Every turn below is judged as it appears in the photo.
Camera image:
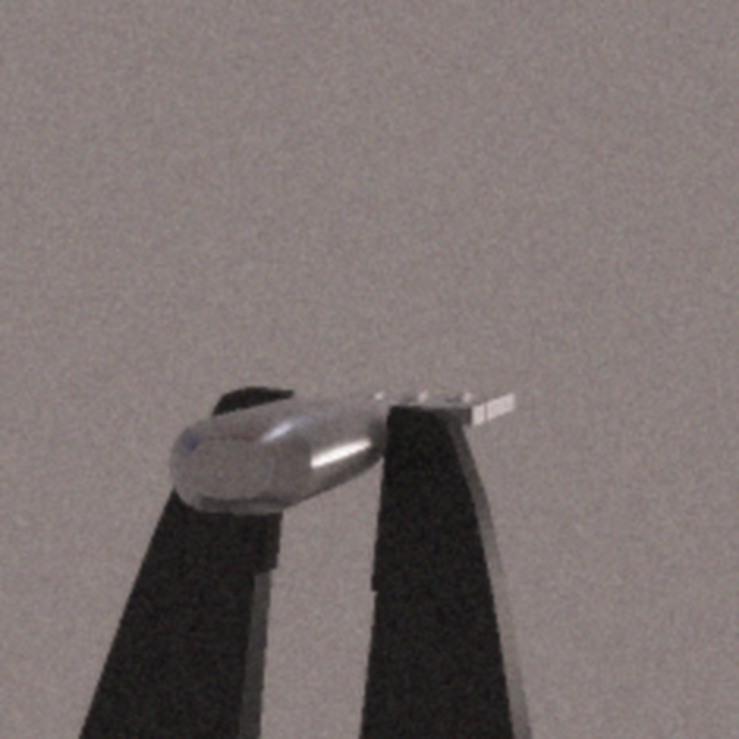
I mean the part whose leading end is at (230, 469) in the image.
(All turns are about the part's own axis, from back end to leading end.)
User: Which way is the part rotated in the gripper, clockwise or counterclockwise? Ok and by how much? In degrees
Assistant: 6° counterclockwise
